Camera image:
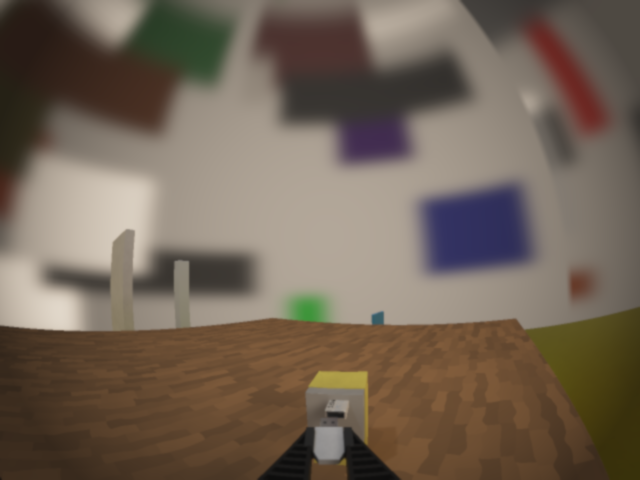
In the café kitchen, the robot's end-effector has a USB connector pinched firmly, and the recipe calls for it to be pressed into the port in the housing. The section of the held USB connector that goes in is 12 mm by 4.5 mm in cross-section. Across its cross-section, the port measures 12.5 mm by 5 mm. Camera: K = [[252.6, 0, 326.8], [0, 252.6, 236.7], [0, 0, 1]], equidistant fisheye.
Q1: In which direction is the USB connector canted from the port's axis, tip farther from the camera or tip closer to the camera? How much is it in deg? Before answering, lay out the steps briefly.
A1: Tip at [328, 419]
30 mm back along its center line: [328, 448]
If it were straight, that would be at [319, 443]
The difference has a component of 3.1 px farther from the camera
At about 1.18 px/mm, that's 3.1 / 1.18 = 2.6 mm
Its rear end leans asin(2.6 / 30) = 5° that way, so its tip points closer to the camera
Answer: 5° closer
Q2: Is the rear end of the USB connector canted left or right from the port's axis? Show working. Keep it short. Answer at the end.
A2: Tip at [328, 419]
30 mm back along its center line: [328, 448]
If it were straight, that would be at [319, 443]
The difference has a component of 11.2 px right
At about 1.66 px/mm, that's 11.2 / 1.66 = 6.7 mm
Its rear end leans asin(6.7 / 30) = 13° that way, so its tip points left
Answer: Right
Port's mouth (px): [335, 414]
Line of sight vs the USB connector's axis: 40°
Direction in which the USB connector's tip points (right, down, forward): [0.01, 0.02, 1.00]
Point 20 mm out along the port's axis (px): [330, 428]
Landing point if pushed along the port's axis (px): [330, 415]
